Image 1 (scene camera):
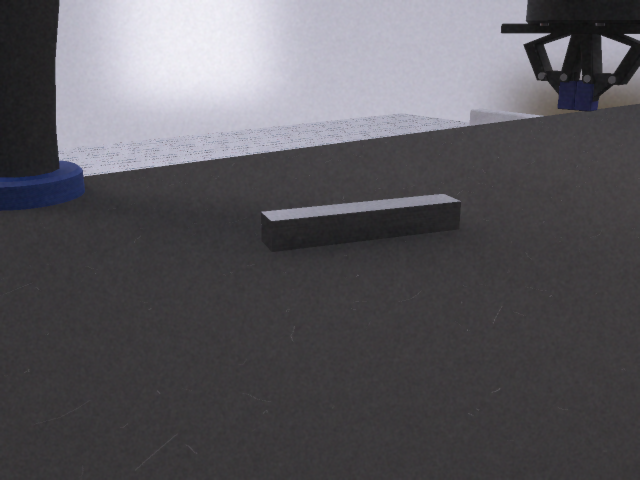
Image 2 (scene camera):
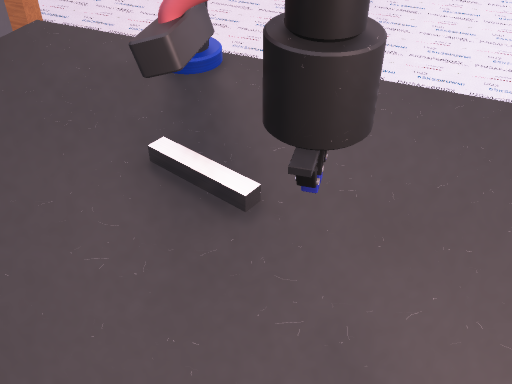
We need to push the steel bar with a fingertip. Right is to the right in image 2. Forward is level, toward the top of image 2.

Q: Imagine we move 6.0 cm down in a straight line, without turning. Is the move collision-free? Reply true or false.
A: true
